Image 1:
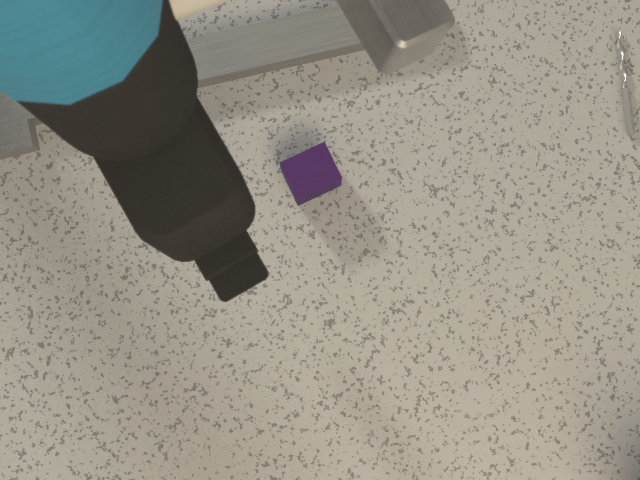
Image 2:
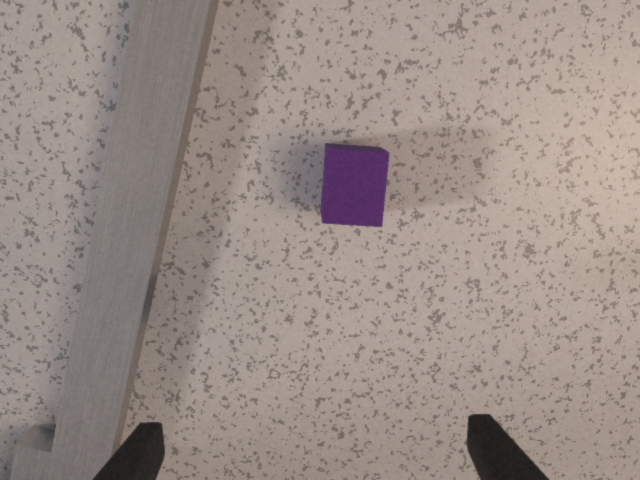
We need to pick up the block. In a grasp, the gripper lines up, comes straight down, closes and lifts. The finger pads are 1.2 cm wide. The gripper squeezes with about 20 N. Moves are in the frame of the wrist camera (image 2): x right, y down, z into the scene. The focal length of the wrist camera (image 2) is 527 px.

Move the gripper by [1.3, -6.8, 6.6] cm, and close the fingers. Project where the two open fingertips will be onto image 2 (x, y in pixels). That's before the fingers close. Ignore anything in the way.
[245, 203] and [452, 199]

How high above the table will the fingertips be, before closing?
0.9 cm

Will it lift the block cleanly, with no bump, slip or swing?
Yes
